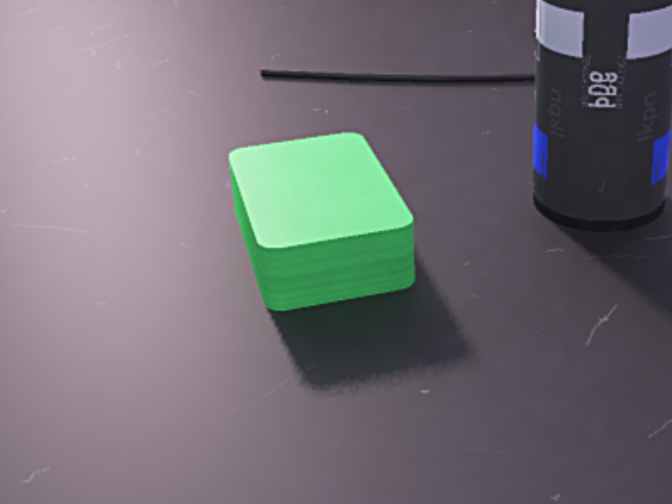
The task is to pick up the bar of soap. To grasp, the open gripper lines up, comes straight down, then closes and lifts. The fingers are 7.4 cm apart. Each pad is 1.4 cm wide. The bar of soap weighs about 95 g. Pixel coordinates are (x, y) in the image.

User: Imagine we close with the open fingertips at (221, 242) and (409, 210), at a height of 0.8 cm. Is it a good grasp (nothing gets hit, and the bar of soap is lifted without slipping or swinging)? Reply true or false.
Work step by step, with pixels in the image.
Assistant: Way in: clear.
The fingers overlap it by 1.8 cm from their tips.
Width at the pads: 5.5 cm
Once gripped, the pads press on it head-on.
Weight: about 95 g
Center of mass: (317, 214), 0.1 cm horizontally from the middle of where it's gripped
The pads can hold that.
Answer: true
